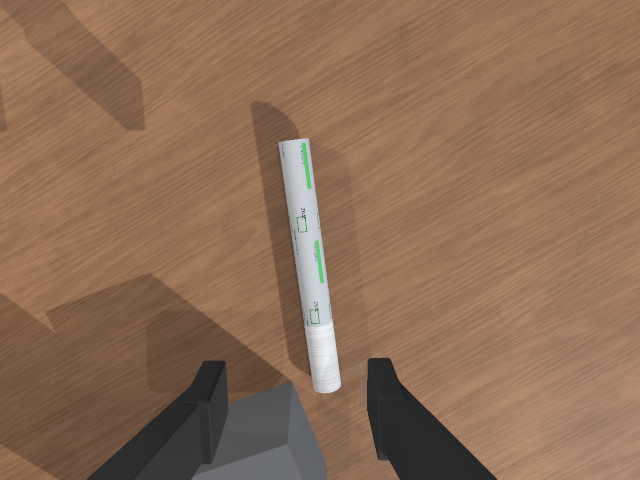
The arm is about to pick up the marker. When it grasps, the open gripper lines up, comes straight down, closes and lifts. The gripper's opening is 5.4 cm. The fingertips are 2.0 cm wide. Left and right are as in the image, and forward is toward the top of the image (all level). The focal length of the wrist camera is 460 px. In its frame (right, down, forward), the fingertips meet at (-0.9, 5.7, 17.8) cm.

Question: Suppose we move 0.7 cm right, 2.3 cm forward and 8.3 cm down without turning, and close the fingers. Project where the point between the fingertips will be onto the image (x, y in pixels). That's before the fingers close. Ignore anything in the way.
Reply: (314, 272)

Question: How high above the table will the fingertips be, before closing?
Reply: 0.6 cm

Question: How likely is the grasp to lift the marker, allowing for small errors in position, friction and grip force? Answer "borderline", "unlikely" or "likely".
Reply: likely
